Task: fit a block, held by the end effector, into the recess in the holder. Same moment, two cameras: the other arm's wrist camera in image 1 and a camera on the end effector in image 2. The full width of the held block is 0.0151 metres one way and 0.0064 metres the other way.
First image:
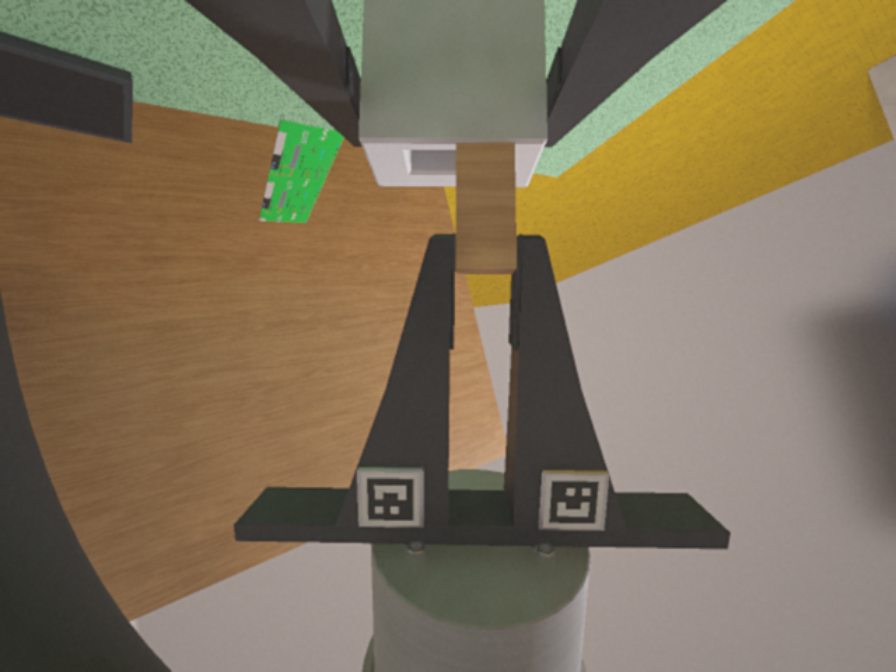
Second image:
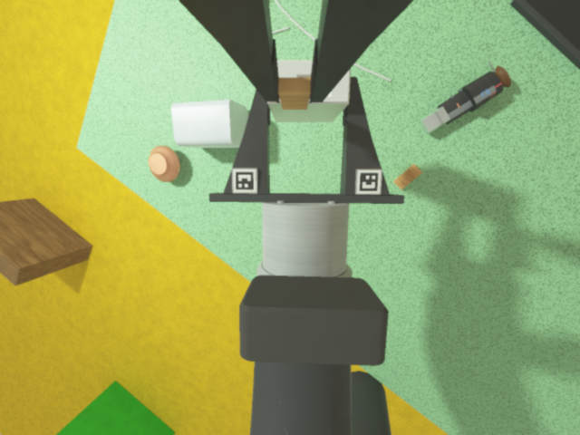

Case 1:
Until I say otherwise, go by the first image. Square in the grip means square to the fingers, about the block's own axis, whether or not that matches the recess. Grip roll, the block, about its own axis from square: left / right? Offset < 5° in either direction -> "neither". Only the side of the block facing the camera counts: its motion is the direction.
neither

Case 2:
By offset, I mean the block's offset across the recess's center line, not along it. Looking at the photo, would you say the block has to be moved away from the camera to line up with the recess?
Yes

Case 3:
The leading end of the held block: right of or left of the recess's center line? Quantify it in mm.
Right, 11.8 mm
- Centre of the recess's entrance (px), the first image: (441,163)
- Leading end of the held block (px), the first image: (484,149)
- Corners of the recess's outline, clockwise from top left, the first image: (406,151), (476,151), (473,173), (410,173)
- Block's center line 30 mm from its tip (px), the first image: (484,261)
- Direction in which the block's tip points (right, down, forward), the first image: [0.00, -1.00, 0.08]
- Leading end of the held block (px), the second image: (294,103)
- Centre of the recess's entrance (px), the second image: (313,85)
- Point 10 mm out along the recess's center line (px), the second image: (315,79)
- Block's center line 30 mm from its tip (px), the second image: (294,86)
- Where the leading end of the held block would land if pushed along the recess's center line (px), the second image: (294,105)
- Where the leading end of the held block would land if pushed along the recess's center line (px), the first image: (484,138)
